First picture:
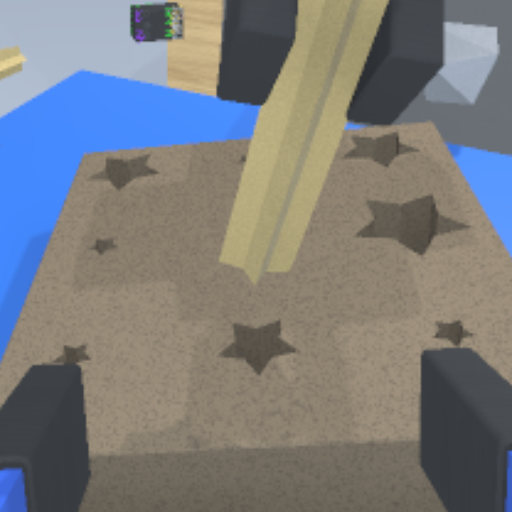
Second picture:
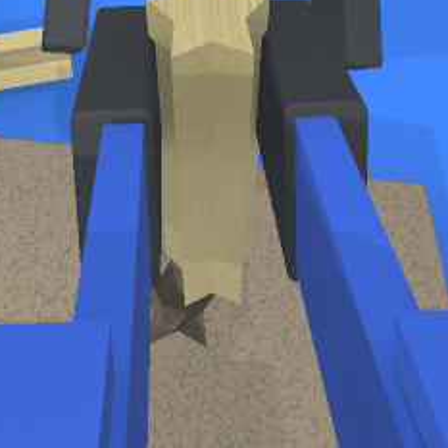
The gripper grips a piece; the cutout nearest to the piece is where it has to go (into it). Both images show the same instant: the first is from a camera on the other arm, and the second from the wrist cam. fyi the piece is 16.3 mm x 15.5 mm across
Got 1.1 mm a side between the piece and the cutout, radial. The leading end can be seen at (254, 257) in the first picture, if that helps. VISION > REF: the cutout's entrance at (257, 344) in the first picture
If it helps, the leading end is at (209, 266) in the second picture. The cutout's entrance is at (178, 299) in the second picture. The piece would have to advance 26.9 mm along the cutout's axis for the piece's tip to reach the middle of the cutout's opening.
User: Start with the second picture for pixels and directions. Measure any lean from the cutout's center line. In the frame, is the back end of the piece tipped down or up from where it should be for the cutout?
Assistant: up
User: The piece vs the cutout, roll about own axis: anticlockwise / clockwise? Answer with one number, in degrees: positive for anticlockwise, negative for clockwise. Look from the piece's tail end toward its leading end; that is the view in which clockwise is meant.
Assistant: 0.6
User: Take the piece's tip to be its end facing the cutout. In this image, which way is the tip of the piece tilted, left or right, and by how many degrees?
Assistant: Right, 16.6 degrees
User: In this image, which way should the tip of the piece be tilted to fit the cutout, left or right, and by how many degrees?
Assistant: Left, 16.6 degrees
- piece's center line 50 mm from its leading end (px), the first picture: (316, 63)
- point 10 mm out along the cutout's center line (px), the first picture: (254, 314)
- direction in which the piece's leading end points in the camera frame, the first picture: [-0.17, 0.71, 0.69]
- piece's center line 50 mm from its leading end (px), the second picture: (209, 115)
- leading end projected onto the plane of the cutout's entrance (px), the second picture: (172, 299)
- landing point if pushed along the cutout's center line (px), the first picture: (262, 343)
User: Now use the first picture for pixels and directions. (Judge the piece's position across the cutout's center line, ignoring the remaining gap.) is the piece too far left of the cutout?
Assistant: no
